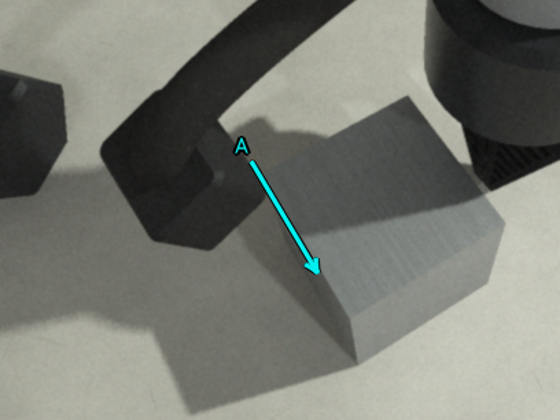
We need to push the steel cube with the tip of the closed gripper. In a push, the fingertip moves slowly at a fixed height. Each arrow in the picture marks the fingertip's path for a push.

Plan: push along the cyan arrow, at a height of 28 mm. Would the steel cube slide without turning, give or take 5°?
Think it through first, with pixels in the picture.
The push goes from (252, 162) to (316, 271).
In the picture, it goes mostly down.
The center of mass is at (382, 231). Projected to the push's height, it's at (383, 235).
The push's line passes left of the center of mass.
Pushing down, left of the center of mass, turns it counterclockwise.
Answer: No.
